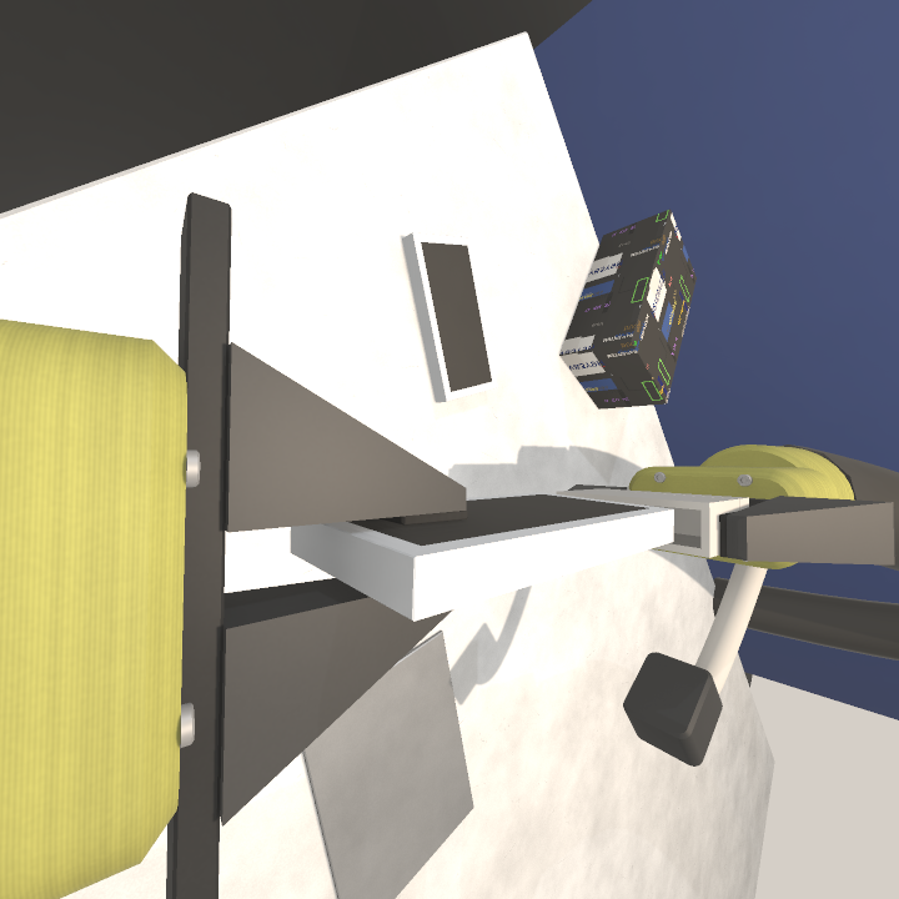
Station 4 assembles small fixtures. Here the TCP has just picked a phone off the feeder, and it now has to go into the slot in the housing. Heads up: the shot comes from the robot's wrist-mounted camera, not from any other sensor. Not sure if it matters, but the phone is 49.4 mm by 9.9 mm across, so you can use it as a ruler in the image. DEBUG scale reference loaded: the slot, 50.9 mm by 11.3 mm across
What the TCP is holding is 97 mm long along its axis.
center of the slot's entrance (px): (621, 519)
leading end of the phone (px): (598, 513)
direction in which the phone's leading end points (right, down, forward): [0.75, 0.02, 0.66]
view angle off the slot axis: 31°
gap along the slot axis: 6.3 mm
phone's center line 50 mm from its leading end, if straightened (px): (491, 527)
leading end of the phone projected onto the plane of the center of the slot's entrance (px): (608, 512)
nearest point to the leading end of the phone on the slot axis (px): (611, 521)

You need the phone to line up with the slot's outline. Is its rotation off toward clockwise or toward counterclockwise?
It's off toward clockwise.

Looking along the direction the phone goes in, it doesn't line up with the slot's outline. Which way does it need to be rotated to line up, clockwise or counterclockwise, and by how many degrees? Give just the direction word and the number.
counterclockwise 3

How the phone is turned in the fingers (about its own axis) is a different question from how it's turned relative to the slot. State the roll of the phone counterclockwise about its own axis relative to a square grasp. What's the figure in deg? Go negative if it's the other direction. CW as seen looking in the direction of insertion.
-3

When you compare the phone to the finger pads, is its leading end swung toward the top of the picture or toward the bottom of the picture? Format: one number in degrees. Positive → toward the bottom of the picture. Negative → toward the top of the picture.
0

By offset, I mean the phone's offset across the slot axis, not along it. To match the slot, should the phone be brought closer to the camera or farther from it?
Closer

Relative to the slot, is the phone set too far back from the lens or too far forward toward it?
Too far back from the lens, 4.3 mm.

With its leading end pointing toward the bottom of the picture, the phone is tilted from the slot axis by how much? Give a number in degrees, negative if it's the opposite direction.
-1

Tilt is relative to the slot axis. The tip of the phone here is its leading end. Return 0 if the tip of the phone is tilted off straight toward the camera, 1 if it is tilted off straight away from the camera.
1

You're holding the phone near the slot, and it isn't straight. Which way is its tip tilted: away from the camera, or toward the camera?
away
